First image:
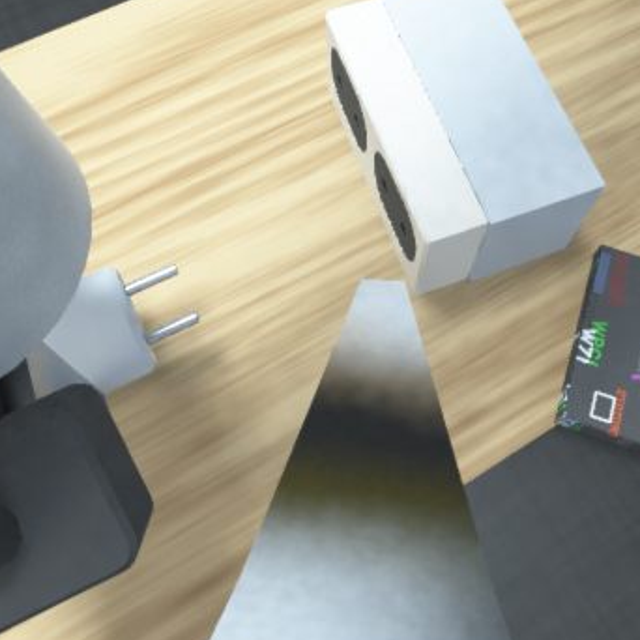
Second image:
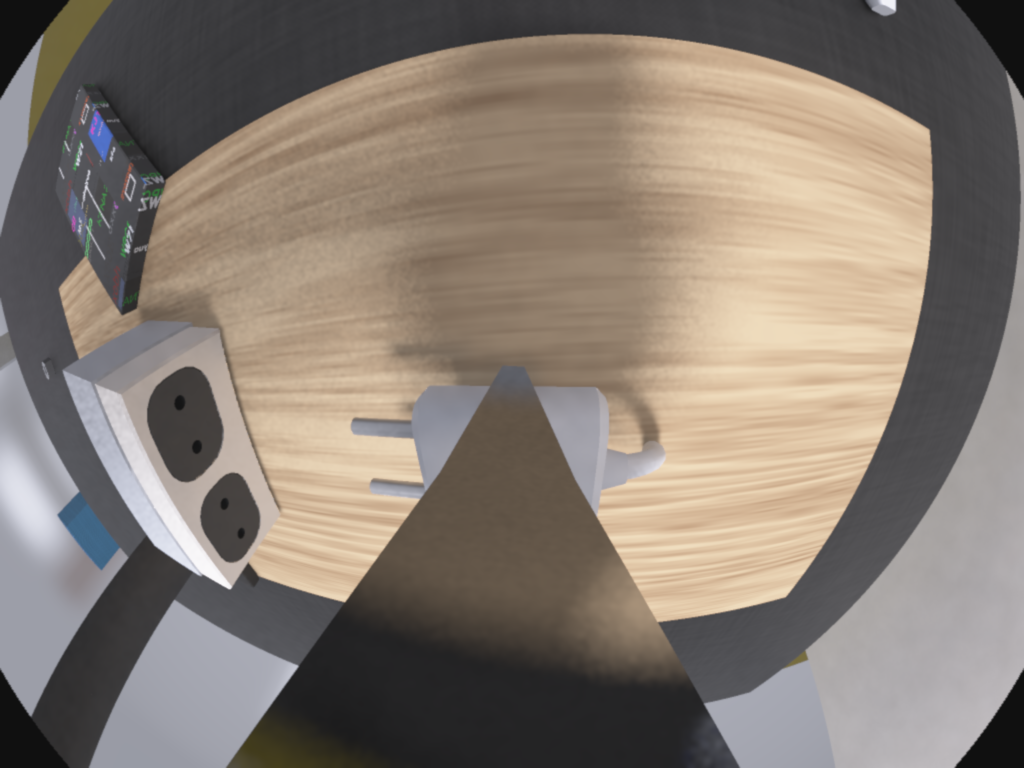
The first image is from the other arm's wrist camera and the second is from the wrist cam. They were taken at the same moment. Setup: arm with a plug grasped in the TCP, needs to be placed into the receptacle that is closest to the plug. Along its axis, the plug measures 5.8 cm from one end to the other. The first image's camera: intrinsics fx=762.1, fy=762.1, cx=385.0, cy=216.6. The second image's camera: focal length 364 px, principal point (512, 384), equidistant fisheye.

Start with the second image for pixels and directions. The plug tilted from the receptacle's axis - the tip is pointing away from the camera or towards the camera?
Away

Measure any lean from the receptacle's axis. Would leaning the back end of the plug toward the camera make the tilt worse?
Yes
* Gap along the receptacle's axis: 77.8 mm
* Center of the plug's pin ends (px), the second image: (363, 457)
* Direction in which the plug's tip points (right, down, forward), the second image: [-0.99, -0.01, 0.10]
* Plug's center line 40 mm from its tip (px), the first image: (71, 344)
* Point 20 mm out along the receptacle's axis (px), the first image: (341, 224)
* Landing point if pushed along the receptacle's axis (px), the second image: (182, 411)

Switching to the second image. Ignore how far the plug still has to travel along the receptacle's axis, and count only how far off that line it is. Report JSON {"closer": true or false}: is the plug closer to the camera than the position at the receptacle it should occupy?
{"closer": true}

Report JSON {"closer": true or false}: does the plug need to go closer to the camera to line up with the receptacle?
{"closer": false}

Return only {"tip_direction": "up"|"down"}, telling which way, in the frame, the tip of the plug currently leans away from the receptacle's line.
{"tip_direction": "down"}

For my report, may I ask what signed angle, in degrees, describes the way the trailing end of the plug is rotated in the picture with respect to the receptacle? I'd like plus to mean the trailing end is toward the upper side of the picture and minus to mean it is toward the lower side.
+5°
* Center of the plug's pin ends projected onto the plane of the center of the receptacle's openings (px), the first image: (400, 221)

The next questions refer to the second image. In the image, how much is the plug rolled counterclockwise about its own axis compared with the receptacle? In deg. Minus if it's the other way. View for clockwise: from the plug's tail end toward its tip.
-2
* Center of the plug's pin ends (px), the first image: (187, 291)
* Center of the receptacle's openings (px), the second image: (188, 425)
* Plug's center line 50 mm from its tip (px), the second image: (564, 468)
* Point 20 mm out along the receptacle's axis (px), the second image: (220, 436)
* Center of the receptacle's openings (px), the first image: (393, 207)

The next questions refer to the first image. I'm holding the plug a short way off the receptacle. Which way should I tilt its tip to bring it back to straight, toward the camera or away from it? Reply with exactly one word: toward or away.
toward
